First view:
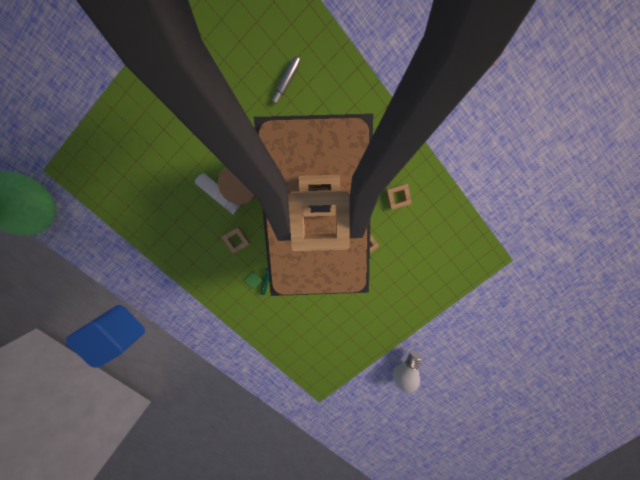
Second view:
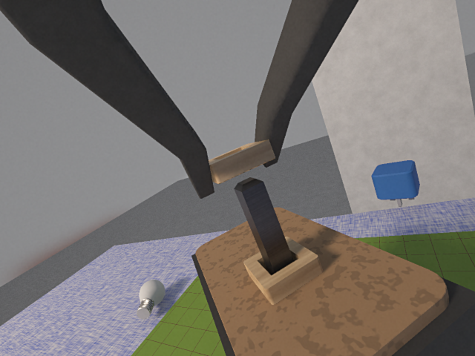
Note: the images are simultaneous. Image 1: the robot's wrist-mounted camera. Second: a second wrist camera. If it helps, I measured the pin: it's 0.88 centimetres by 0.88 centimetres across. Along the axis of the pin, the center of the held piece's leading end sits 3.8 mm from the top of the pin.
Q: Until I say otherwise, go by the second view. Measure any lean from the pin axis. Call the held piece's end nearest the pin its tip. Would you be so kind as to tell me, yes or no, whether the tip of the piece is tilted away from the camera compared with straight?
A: No
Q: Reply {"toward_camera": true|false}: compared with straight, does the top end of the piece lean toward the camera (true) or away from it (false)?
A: {"toward_camera": false}
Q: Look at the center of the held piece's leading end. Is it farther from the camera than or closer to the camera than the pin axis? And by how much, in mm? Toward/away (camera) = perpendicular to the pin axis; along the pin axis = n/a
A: 6.0 mm farther
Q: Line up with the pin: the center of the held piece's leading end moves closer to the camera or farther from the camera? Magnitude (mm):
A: 6.0 mm closer
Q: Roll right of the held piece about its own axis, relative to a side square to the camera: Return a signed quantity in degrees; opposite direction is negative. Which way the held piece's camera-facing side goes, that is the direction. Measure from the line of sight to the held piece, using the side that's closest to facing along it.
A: +16
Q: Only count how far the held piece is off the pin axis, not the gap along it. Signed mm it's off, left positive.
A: 1.3 mm
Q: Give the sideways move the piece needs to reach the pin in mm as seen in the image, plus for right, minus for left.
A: +1.3 mm
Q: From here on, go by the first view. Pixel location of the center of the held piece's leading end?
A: (319, 218)
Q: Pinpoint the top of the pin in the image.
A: (320, 202)
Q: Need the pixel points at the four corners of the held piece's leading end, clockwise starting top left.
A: (290, 191), (347, 189), (347, 244), (294, 245)
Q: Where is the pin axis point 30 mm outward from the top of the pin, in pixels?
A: (321, 214)
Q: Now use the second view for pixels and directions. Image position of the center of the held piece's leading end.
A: (238, 169)
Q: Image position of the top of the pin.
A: (246, 180)
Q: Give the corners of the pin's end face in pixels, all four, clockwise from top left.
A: (237, 182), (249, 177), (255, 178), (242, 184)
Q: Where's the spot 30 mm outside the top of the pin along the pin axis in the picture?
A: (214, 100)
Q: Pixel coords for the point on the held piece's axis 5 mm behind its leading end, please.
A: (233, 157)
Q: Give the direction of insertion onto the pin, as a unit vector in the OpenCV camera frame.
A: [0.37, 0.91, 0.21]
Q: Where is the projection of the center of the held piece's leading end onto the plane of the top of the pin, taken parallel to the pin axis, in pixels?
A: (241, 178)
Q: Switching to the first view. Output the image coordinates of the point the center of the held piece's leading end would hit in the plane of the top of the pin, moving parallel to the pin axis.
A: (319, 217)
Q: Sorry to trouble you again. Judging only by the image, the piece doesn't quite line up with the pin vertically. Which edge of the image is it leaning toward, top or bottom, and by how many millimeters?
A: Bottom, 6.1 mm
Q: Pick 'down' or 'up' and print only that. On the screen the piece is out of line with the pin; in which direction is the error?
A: down
